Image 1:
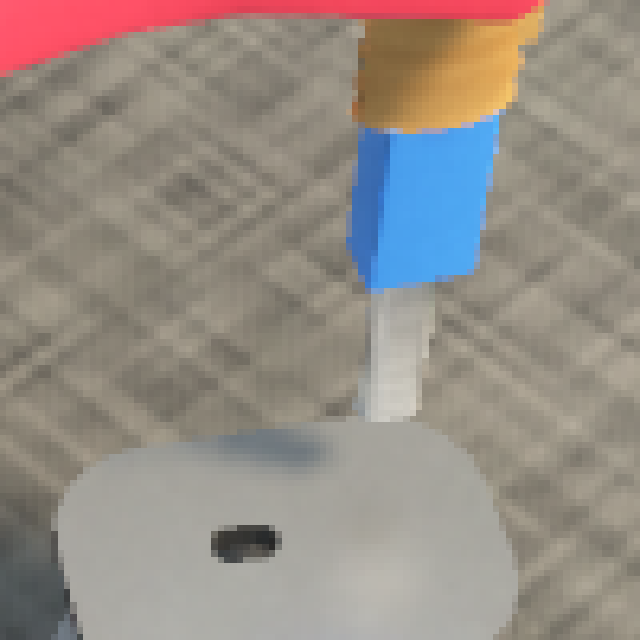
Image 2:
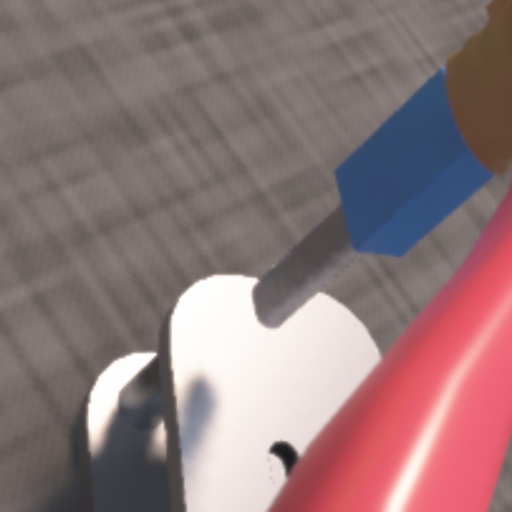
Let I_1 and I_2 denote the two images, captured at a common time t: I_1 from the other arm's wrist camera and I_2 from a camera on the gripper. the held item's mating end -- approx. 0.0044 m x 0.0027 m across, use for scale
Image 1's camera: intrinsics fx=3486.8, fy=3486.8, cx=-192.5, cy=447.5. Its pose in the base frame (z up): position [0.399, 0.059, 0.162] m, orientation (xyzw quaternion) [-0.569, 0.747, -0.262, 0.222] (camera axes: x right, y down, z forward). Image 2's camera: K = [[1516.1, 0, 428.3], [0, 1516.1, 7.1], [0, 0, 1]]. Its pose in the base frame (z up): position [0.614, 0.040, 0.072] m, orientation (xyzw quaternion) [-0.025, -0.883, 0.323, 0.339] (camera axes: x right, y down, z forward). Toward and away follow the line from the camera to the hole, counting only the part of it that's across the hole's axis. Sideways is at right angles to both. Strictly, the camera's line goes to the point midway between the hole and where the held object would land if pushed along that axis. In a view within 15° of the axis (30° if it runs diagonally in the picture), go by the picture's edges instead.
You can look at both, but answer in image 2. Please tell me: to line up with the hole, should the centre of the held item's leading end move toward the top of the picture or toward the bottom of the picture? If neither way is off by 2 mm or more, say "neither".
down
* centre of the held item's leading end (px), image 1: [387, 406]
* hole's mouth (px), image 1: [244, 543]
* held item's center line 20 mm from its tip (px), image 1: [417, 204]
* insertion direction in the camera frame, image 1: [0.03, 0.65, 0.76]
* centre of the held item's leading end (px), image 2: [265, 306]
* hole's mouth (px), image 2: [286, 468]
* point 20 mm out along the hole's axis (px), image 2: [425, 358]
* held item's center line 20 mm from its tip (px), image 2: [403, 180]
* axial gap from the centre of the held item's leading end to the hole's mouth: 6.9 mm
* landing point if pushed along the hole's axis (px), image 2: [224, 344]
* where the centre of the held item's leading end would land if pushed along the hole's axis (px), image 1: [378, 470]

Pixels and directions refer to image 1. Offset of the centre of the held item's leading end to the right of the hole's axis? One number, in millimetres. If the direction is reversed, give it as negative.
8.6

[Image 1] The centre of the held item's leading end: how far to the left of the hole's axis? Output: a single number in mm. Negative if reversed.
-8.6
